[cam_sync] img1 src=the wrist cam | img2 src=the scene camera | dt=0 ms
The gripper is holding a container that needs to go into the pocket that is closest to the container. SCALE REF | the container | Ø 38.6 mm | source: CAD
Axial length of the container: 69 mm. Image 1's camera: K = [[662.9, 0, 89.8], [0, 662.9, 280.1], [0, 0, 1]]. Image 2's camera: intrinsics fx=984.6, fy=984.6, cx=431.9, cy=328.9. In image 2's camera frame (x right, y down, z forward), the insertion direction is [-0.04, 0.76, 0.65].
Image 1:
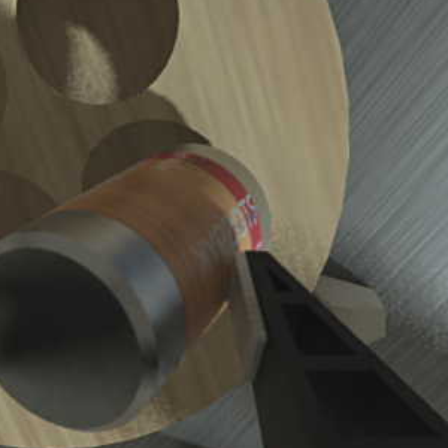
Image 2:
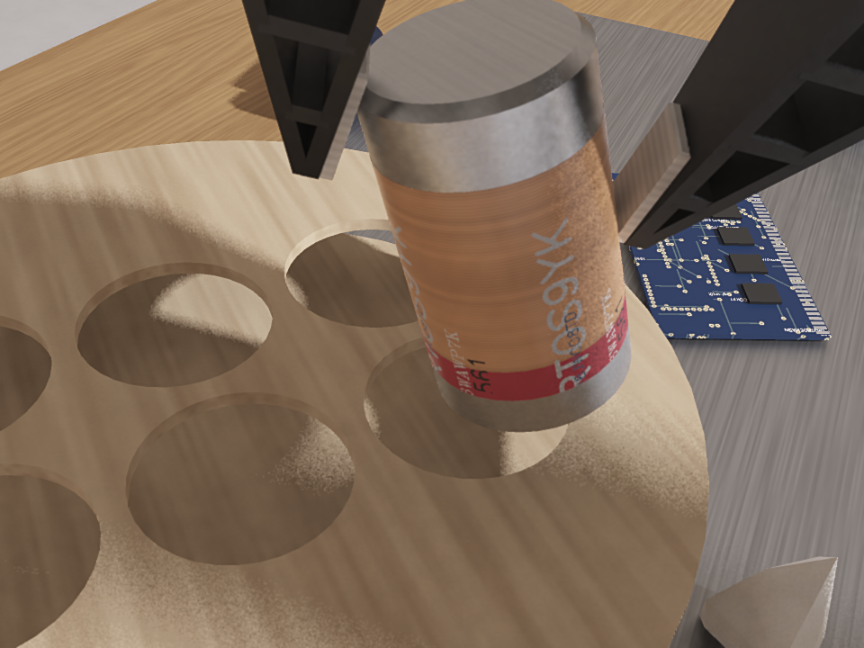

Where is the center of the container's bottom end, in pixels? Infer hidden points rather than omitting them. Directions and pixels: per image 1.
[197, 217]
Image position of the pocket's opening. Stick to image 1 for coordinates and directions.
[154, 197]
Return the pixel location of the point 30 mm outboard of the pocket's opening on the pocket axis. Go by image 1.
[132, 241]
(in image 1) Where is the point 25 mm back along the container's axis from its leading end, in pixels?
[156, 252]
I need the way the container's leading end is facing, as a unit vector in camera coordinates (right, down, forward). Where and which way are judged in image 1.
[0.49, -0.38, 0.78]
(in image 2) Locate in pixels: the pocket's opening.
[466, 399]
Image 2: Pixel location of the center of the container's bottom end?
[533, 366]
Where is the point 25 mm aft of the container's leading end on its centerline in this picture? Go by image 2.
[513, 268]
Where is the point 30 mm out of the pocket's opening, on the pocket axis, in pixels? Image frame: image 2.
[477, 284]
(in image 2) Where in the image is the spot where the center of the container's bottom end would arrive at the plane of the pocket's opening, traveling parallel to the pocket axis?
[528, 400]
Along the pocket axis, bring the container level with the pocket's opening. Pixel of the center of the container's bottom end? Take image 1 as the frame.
[201, 204]
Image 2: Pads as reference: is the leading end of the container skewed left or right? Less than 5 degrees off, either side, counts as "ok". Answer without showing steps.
Right
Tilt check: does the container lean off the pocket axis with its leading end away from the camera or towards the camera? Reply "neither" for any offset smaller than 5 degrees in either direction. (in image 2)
neither
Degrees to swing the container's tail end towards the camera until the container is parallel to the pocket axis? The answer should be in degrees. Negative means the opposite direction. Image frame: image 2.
-2
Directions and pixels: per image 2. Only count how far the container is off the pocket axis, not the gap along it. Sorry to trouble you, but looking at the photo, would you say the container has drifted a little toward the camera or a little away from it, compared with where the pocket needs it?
away
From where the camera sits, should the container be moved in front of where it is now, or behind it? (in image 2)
in front
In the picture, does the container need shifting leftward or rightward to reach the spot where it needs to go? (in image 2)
It needs shifting leftward.
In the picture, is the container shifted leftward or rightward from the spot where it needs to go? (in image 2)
It's shifted rightward.
